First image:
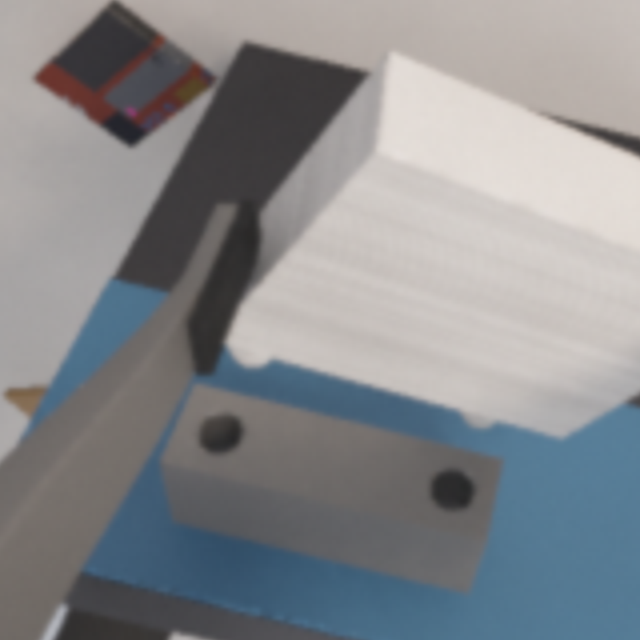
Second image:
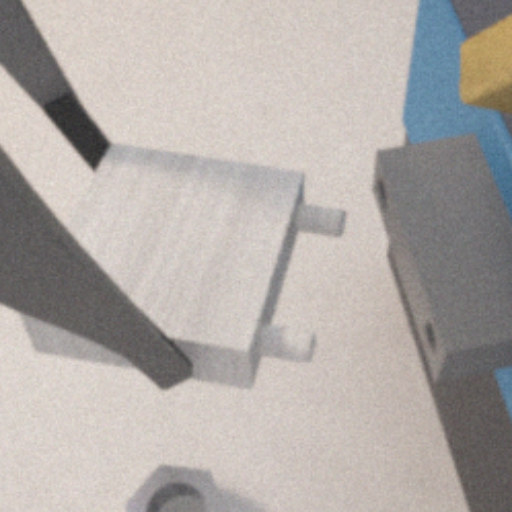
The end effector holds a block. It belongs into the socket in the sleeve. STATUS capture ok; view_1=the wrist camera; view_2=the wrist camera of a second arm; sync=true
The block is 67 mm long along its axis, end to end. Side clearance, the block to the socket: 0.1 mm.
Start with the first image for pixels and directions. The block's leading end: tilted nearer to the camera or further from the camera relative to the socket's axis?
further
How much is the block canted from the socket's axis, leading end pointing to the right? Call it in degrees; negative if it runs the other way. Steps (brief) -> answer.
Leading end at (368, 379)
50 mm back along its center line: (527, 246)
If it were straight, that would be at (387, 194)
The difference has a component of 144.8 px to the right
At about 7.24 px/mm, that's 144.8 / 7.24 = 20.0 mm
Its back end leans asin(20.0 / 50) = 24° that way, so its leading end points to the left
Answer: -24
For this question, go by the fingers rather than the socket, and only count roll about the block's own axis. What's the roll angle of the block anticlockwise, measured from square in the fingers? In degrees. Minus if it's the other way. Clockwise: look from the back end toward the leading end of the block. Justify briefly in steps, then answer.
Across its leading end, its midline runs from (228, 339) to (493, 414)
Square in the fingers, that would run from (228, 337) to (493, 416)
So it's rolled about 1° anticlockwise
Answer: 1
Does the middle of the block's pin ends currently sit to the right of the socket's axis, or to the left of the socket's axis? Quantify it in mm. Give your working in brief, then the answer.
Leading end at (368, 379), socket at (336, 460)
Gap along the axis ≈ 18.1 mm
Pushed straight in, it lands at (363, 428)
Its miss has a component of 24.5 px to the right
Scale that way ≈ 5.56 px/mm
Offset = 24.5 / 5.56 = 4.4 mm
Answer: right, 4.4 mm
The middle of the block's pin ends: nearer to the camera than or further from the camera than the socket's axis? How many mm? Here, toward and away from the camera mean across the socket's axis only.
further, 6.5 mm
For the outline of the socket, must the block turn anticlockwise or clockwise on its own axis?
clockwise
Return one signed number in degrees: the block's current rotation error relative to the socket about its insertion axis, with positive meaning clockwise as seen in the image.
-11
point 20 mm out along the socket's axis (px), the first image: (339, 406)
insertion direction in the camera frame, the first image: [-0.16, 0.66, 0.74]
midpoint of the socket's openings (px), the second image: (404, 262)
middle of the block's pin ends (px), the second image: (329, 282)
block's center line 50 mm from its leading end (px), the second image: (138, 250)
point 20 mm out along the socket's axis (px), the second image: (325, 278)
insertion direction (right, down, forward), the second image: [0.97, -0.20, 0.11]
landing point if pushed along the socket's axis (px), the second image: (398, 268)
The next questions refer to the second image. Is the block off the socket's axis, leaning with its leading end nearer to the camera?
yes
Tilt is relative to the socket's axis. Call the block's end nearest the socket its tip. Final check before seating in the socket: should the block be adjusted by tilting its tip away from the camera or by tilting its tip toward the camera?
It should be adjusted by tilting its tip 13° away from the camera.
